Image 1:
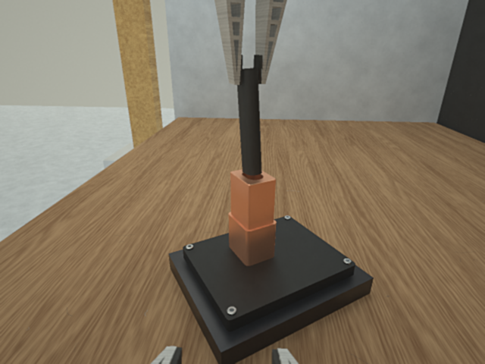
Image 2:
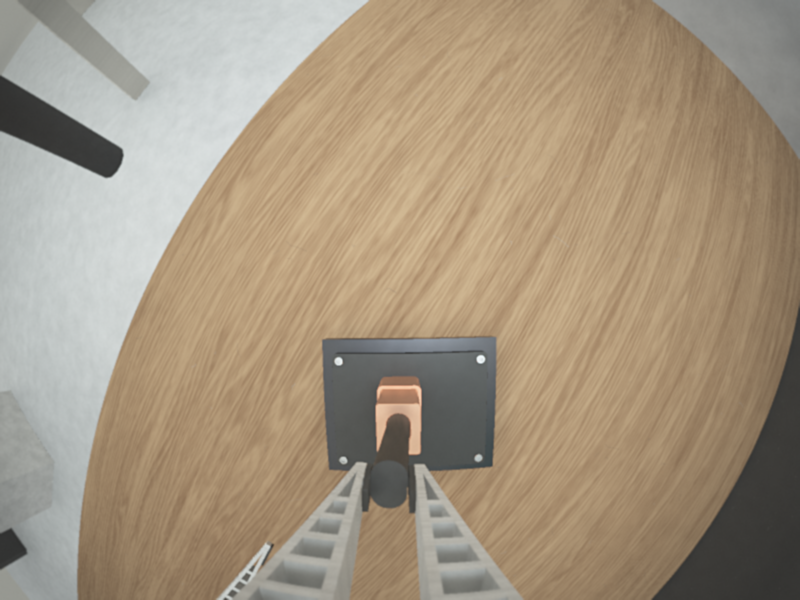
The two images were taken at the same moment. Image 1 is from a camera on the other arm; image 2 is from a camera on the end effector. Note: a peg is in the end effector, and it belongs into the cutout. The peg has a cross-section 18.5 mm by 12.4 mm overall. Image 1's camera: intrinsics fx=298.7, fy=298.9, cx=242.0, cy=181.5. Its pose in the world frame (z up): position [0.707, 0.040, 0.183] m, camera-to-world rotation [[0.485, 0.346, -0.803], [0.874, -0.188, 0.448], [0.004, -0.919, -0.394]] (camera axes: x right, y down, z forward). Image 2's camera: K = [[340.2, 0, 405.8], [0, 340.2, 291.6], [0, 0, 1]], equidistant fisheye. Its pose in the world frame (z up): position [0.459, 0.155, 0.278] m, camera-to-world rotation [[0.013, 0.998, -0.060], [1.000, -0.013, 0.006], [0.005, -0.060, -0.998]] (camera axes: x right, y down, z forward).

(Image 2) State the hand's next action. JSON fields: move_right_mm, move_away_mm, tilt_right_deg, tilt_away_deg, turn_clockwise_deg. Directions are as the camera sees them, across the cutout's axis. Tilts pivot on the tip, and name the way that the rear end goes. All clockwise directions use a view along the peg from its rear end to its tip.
{"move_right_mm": 0.0, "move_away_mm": 1.0, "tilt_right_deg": 2, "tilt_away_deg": 5, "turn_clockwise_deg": -2}
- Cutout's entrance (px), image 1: [252, 175]
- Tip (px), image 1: [251, 171]
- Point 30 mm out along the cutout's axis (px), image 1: [253, 137]
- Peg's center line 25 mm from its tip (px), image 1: [250, 139]
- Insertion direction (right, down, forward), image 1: [0.00, 0.92, 0.39]
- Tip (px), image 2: [398, 429]
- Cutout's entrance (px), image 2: [398, 430]
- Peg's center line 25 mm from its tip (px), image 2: [396, 443]
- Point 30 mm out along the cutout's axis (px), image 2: [397, 451]
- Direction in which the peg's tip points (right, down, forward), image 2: [0.02, 0.14, 0.99]
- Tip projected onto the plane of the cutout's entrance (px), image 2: [398, 428]
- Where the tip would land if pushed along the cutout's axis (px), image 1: [251, 174]
